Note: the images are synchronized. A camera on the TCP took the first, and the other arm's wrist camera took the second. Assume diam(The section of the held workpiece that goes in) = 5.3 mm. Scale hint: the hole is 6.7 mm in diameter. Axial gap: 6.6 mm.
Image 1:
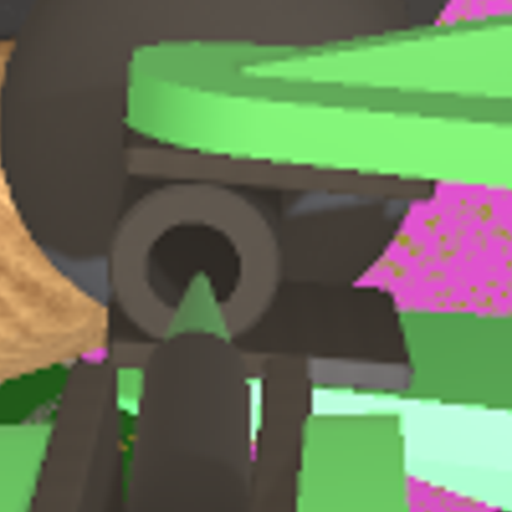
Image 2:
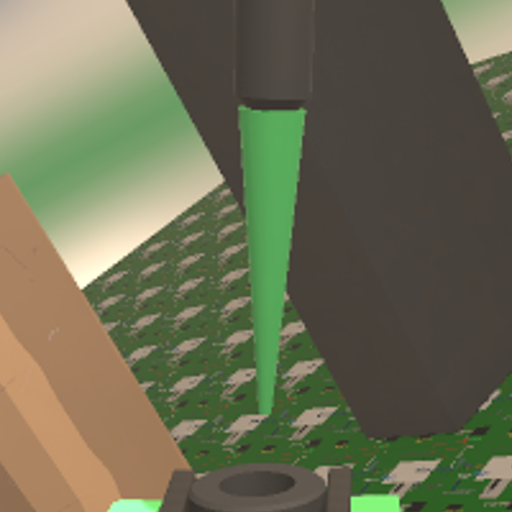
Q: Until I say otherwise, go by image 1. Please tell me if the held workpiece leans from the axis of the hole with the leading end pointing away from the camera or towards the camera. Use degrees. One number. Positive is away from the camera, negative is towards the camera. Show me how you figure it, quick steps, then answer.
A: If it were straight, the held workpiece would be seen about 17° from end-on
It's seen about 13° from end-on
Its tail end leans 17 - 13 = 4° towards the camera, so its leading end points away from the camera
Answer: 4
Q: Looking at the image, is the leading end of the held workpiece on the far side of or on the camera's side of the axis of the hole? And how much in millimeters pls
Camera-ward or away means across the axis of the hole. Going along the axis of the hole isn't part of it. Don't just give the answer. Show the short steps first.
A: Image 1: leading end at [200, 281], hole at [193, 268]
Image 2: leading end at [265, 412], hole at [257, 483]
Let g be the gap along the axis, d the offset away from image 1's camera, and s the offset to the right in image 1
s ≈ 0.6 mm
In image 1 it looks 0.8 mm out along the axis: 0.28 g + 0.96 d - 0.01 s = 0.8
In image 2 it looks 6.0 mm out along the axis: 0.94 g + 0.04 d - 0.33 s = 6.0
Solving: g = 6.6 mm, d = -1.1 mm
Answer: Camera's side, 1.1 mm
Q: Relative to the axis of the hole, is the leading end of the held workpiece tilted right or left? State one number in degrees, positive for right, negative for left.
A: -1
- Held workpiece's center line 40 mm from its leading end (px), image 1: [192, 449]
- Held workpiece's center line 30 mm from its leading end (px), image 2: [273, 49]
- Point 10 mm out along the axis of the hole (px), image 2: [251, 372]
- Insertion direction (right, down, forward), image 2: [0.02, 0.96, 0.28]
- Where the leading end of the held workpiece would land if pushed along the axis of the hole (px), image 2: [268, 486]
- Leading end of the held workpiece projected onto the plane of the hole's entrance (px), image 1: [203, 254]
